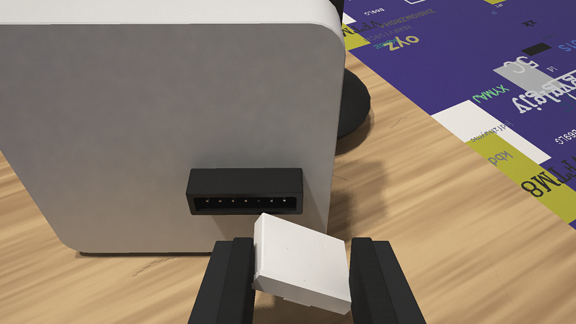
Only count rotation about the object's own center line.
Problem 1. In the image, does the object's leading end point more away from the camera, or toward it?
Away

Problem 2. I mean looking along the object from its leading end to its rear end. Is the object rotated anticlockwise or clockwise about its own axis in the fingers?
Anticlockwise
